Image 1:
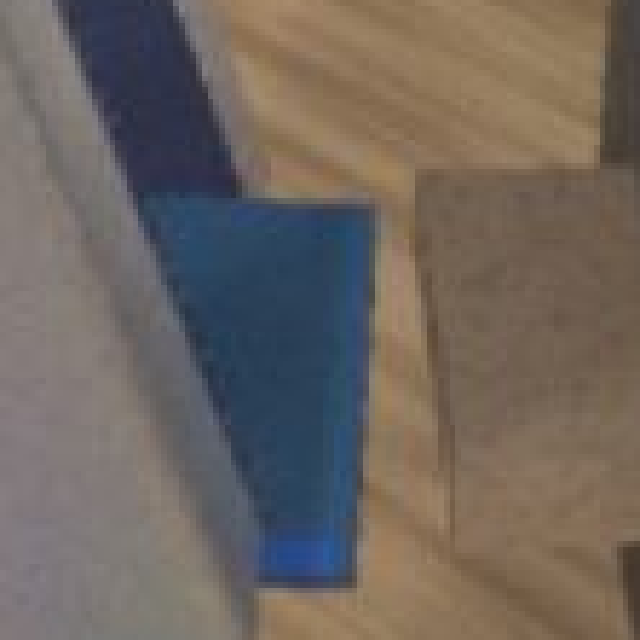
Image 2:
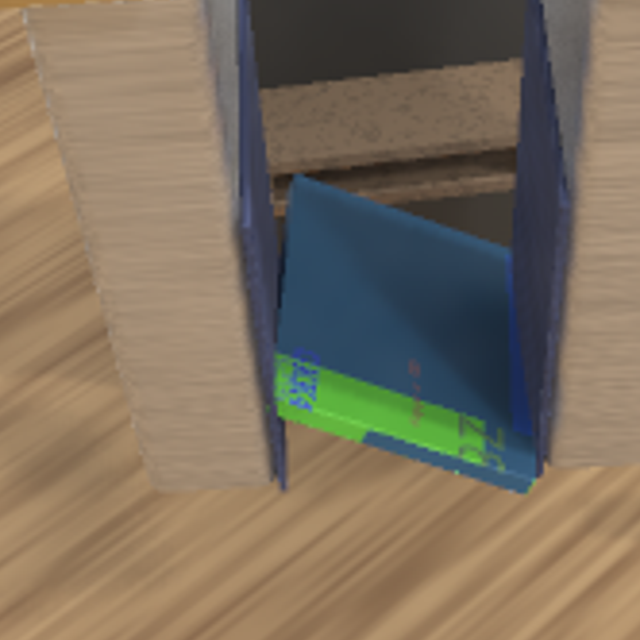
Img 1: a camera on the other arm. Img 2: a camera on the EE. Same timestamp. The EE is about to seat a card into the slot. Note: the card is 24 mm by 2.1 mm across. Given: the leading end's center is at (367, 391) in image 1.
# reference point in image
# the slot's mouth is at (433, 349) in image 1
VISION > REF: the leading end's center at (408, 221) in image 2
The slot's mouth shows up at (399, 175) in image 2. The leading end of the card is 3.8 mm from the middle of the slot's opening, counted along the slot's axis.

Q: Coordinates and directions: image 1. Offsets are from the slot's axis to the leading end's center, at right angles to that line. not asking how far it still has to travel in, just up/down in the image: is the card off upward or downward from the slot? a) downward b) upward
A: a

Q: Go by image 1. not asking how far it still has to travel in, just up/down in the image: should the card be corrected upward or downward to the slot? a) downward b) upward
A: b

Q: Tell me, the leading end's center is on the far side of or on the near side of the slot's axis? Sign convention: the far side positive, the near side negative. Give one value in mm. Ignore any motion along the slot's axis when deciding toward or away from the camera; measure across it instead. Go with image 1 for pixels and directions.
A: 2

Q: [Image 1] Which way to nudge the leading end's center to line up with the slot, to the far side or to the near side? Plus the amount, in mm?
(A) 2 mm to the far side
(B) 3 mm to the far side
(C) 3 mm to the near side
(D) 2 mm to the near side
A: D

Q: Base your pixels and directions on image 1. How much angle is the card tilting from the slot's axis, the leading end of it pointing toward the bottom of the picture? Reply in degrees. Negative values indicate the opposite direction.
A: 4.1

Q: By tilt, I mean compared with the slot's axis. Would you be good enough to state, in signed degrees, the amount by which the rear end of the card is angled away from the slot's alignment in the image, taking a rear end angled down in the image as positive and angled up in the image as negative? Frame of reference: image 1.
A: -4.1°

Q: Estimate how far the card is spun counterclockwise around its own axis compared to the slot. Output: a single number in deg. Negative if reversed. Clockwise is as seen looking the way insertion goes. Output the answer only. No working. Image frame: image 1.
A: -26.0

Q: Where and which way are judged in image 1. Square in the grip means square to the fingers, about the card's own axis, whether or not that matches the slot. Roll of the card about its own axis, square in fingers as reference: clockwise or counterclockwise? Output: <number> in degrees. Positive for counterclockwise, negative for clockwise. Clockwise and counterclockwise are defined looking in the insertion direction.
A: -24.5

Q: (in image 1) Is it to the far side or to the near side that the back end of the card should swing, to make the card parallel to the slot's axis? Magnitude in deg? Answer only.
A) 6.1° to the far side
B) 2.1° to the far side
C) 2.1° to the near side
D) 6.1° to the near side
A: D
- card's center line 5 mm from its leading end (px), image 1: (282, 388)
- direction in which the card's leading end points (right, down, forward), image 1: [1.00, 0.04, 0.07]
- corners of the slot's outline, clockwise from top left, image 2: (270, 177), (527, 147), (527, 174), (274, 203)
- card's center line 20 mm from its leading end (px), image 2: (404, 355)
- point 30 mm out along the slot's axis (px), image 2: (436, 371)
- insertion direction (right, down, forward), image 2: [-0.07, -0.69, 0.72]
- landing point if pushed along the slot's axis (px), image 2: (404, 199)
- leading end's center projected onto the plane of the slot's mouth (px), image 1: (432, 389)

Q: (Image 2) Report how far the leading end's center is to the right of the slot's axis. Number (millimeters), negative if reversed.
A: 0
